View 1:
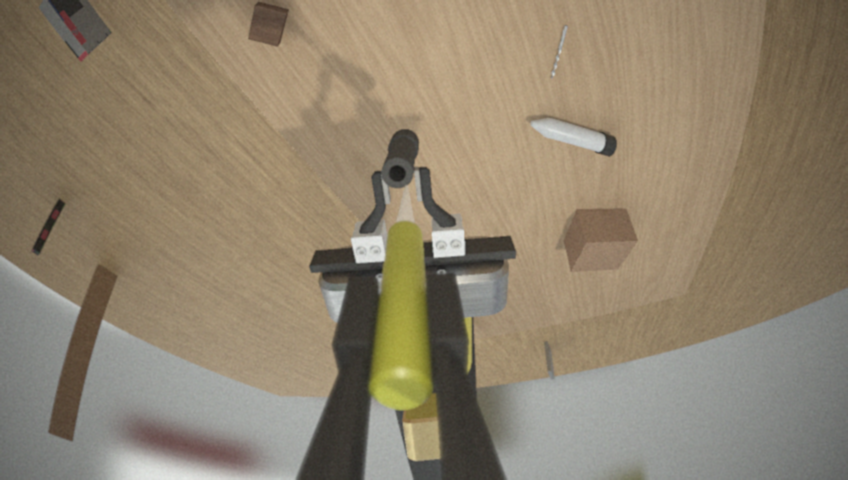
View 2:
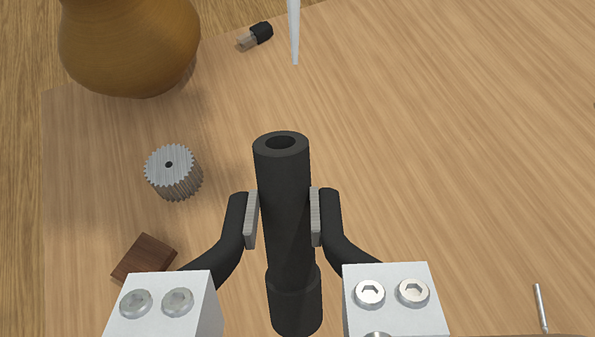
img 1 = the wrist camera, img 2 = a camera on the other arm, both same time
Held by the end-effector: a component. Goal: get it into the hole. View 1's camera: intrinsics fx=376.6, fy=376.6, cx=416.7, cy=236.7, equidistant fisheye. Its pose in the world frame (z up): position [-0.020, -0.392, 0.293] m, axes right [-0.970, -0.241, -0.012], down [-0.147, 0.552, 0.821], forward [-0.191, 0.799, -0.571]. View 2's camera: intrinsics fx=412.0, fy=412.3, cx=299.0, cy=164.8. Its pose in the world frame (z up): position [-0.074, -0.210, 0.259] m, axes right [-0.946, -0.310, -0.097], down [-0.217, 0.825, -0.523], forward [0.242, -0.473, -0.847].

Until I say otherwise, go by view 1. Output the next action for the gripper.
Shift the component 5 mm left and 2 mm farther from the camera. Then slide it straight in.
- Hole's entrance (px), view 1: (397, 173)
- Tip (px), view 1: (406, 187)
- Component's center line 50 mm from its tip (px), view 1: (404, 239)
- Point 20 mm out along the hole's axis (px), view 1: (393, 187)
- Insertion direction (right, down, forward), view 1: [0.02, -0.45, 0.89]
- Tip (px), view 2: (295, 63)
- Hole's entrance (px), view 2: (280, 142)
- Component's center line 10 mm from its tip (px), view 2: (294, 21)
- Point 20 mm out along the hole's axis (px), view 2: (273, 69)
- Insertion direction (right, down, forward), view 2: [0.06, 0.87, 0.49]
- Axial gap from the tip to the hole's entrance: 21 mm
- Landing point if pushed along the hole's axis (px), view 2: (300, 141)
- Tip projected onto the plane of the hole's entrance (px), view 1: (408, 172)
